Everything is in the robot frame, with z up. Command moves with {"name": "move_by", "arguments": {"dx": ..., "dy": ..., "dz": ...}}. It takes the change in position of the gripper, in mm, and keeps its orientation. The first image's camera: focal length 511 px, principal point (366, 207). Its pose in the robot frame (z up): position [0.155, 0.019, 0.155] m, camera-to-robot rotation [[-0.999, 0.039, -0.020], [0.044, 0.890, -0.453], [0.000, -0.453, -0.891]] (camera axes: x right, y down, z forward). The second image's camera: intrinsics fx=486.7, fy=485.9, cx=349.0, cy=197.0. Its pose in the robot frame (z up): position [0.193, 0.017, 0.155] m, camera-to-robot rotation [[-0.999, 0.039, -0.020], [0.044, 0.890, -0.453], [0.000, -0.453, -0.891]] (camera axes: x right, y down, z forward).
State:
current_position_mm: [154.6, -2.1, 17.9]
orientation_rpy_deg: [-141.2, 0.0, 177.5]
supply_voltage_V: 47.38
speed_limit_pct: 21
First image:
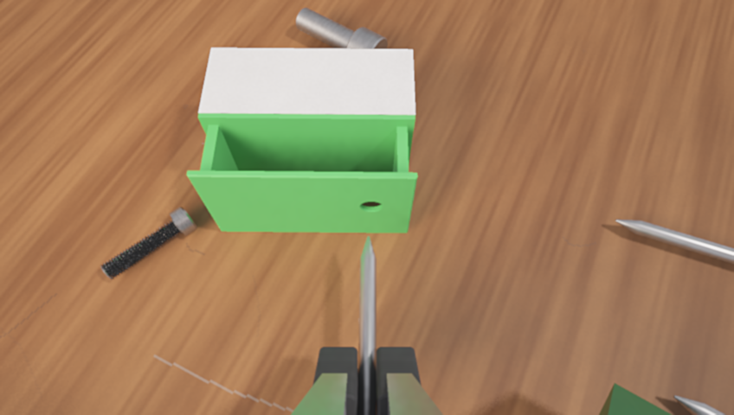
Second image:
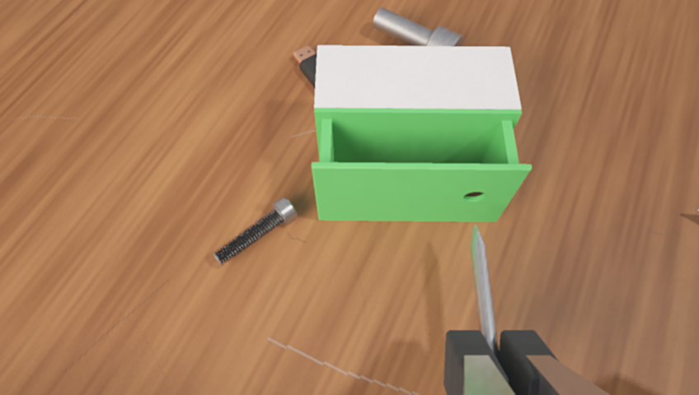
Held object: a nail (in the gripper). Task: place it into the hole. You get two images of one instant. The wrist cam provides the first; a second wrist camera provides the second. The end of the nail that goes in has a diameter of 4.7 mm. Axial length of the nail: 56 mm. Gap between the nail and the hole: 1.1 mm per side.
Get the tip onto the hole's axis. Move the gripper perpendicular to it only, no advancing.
{"name": "move_by", "arguments": {"dx": -0.8, "dy": 0.0, "dz": 0.1}}
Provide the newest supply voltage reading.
47.38 V
